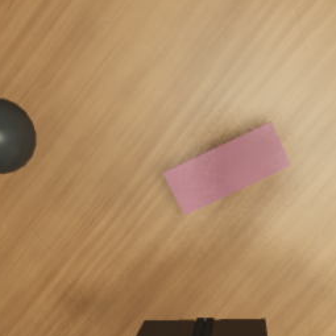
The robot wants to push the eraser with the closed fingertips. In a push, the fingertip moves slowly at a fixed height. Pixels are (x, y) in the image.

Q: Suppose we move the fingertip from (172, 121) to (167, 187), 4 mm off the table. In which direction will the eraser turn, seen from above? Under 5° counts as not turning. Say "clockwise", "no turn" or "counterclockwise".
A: counterclockwise
